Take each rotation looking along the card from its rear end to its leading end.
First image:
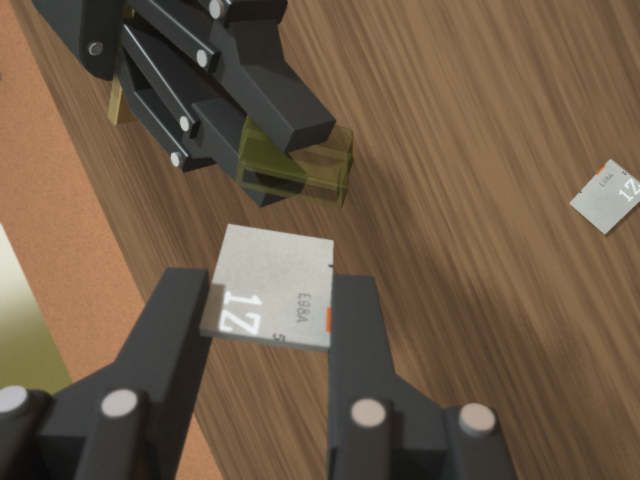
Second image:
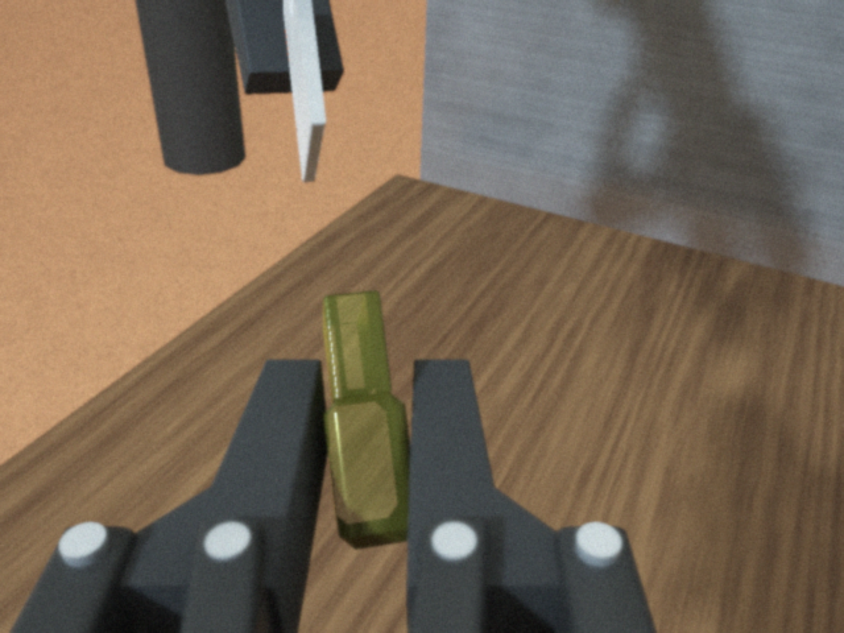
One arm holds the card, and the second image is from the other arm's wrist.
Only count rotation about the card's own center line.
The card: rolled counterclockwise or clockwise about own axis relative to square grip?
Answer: Clockwise
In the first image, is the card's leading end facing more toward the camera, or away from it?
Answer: Away
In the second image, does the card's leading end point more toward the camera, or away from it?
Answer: Toward
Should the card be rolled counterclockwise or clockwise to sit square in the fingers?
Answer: Counterclockwise
